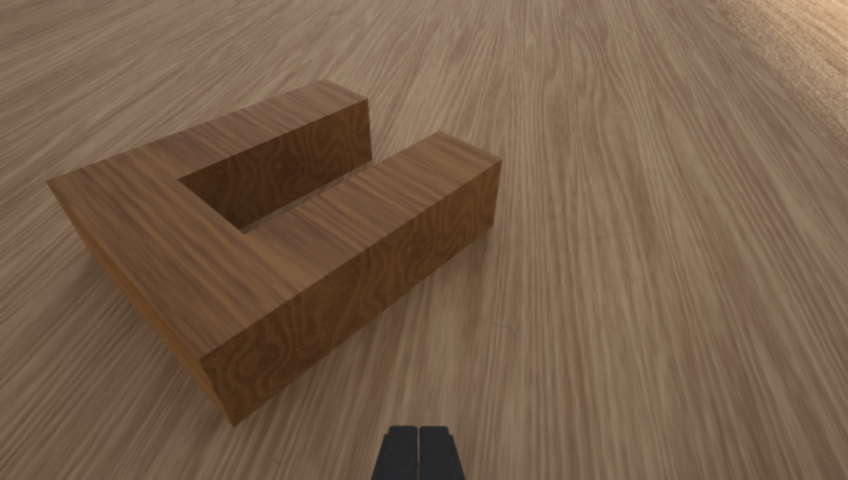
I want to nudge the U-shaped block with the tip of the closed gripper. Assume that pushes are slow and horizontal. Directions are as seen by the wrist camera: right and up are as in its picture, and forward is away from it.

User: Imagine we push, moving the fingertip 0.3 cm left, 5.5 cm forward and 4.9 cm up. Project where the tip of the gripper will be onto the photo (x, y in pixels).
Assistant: (411, 226)

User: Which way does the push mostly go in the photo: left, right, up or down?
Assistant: up

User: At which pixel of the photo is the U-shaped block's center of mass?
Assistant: (276, 213)

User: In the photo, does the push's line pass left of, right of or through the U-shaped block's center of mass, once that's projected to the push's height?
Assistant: Right of it

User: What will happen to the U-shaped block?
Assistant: It slides, and turns counterclockwise by about 15° (seen from above).

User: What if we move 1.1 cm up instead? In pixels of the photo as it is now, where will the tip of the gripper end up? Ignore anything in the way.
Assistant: (418, 391)

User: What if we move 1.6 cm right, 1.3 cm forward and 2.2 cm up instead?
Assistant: (483, 331)

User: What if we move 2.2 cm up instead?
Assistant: (418, 342)
